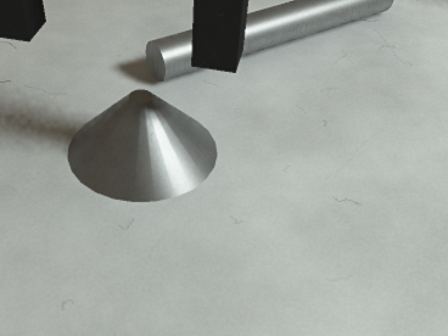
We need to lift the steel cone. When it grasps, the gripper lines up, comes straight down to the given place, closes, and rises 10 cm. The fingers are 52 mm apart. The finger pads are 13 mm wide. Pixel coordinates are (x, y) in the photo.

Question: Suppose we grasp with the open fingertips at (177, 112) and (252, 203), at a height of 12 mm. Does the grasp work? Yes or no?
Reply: No
